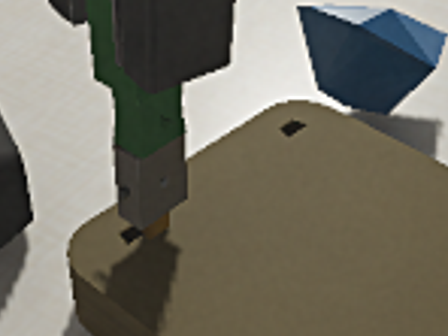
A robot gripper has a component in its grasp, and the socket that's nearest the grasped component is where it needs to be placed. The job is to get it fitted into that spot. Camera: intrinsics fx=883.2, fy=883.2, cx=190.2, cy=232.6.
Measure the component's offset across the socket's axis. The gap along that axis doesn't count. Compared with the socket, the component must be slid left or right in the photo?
Left
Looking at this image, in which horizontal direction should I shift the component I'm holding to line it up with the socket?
To the left.
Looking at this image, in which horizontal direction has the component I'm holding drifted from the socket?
To the right.
